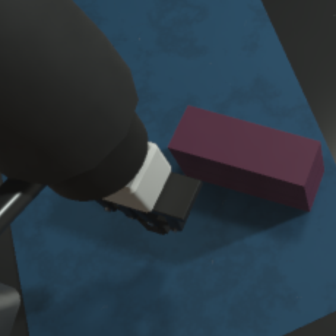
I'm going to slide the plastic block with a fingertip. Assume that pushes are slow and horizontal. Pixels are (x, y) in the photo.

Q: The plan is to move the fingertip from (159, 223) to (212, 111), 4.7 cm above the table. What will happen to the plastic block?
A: It slides, and turns clockwise by about 40° (seen from above).
